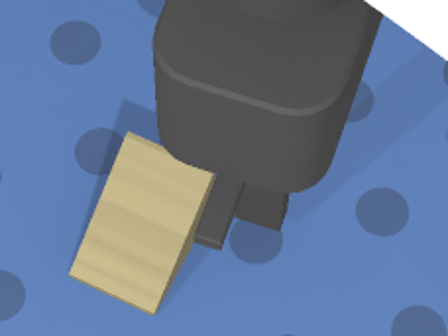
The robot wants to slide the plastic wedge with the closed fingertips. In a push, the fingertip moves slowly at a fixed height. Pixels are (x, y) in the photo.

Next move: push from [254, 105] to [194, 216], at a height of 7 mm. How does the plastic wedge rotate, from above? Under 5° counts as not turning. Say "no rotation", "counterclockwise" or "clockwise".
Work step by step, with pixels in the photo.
In the photo, it goes mostly down.
The center of mass is at [150, 214].
The push's line passes right of the center of mass.
Pushing down, right of the center of mass, turns it clockwise.
Answer: clockwise
